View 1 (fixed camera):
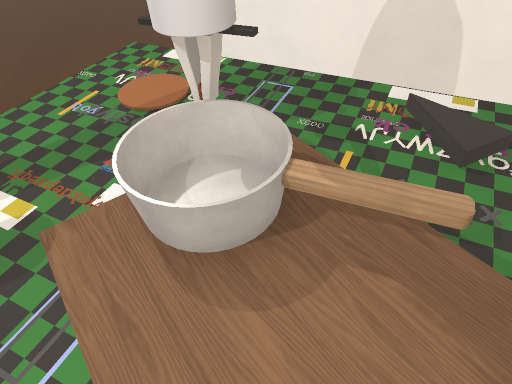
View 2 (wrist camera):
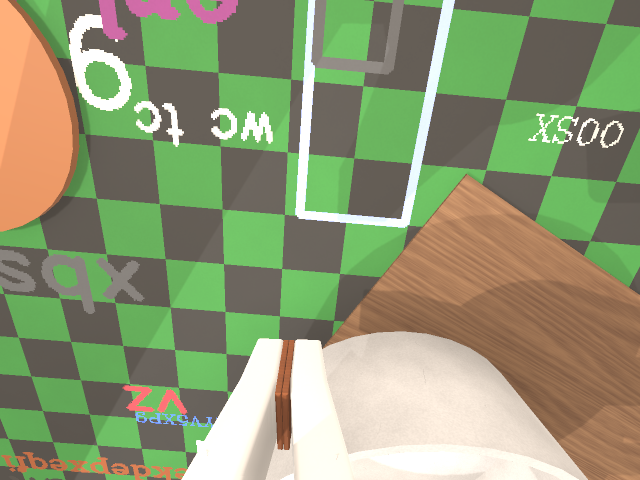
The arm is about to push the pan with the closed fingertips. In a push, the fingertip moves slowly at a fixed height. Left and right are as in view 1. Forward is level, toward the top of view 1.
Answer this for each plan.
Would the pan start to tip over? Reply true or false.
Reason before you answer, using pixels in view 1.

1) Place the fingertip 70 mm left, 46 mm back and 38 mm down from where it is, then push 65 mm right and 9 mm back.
Center of mass: [217, 180]
Path: [143, 152] to [201, 155]
The push is 14 mm up, and the edge of the base is 60 mm past the center of mass.
Tipping takes table friction over about 4.3, and most tables have less.
Answer: false
